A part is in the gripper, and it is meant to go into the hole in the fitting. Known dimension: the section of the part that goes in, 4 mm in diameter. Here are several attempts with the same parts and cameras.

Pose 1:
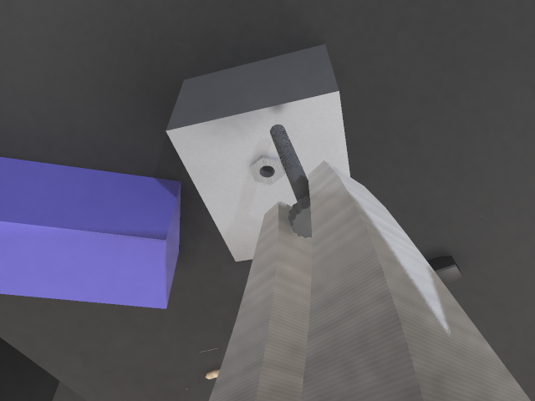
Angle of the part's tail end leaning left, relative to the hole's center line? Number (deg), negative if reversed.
-12.0
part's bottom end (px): [277, 130]

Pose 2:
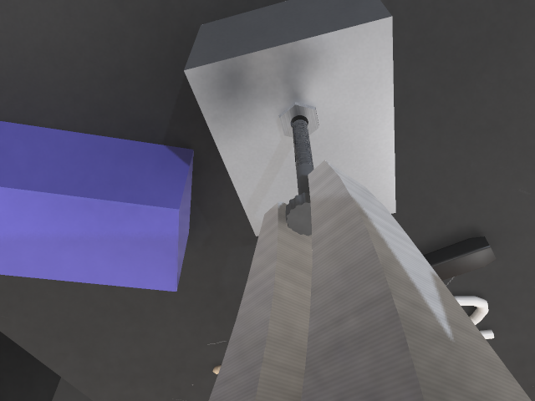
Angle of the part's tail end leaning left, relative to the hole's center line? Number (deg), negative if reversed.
0.0
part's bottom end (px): [299, 125]
